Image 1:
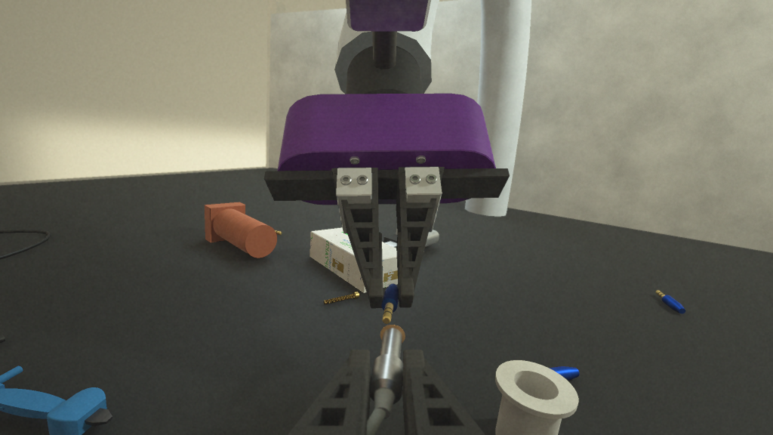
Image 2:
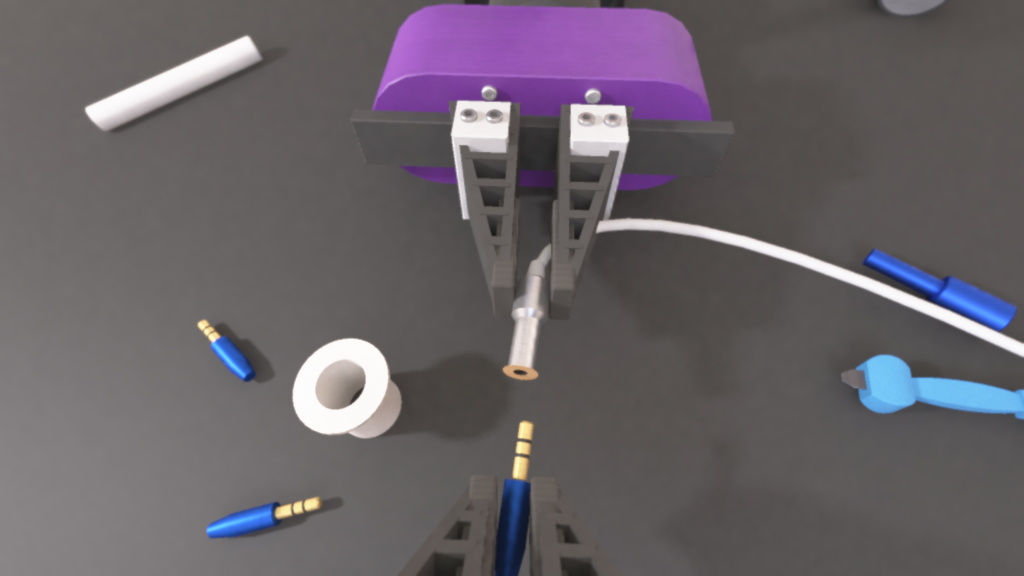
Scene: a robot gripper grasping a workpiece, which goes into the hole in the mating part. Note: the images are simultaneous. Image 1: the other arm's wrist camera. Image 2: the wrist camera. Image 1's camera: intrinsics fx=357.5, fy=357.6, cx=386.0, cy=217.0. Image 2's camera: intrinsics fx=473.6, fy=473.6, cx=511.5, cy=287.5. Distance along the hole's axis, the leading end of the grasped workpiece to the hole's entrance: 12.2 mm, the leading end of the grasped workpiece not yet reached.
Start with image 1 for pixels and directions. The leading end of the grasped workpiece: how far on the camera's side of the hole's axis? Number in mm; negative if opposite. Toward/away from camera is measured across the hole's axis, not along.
-2
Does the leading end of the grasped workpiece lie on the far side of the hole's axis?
Yes
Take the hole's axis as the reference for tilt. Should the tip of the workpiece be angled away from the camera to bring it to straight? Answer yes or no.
yes
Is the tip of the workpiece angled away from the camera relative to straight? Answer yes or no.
no
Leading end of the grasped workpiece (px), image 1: (386, 320)
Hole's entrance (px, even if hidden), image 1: (392, 335)
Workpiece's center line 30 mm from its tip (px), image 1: (392, 291)
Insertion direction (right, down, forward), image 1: [-0.10, 0.30, -0.95]
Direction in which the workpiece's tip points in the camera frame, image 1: [-0.09, 0.19, -0.98]
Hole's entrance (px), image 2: (520, 372)
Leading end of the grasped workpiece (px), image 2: (527, 422)
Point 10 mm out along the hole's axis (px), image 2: (514, 409)
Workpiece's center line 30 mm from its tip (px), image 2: (508, 557)
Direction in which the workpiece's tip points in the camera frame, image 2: [0.15, -0.89, 0.43]
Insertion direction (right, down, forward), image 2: [0.16, -0.83, 0.53]
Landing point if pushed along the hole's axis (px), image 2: (533, 377)
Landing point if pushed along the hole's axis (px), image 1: (383, 339)
